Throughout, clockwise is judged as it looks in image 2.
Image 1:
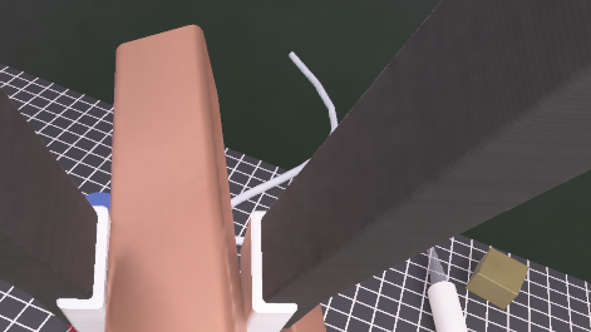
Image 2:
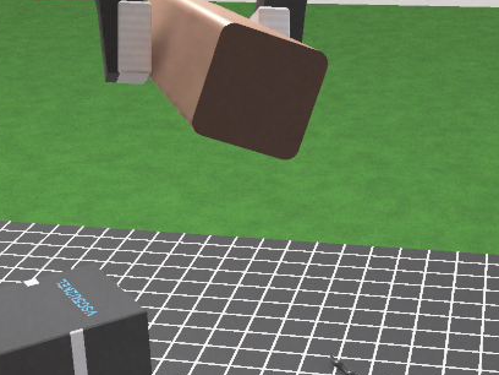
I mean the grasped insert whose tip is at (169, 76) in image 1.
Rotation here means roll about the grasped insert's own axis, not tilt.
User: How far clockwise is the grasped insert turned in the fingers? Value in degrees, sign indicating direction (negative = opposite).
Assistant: 16

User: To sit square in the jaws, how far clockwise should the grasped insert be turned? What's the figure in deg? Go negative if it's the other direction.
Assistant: -16
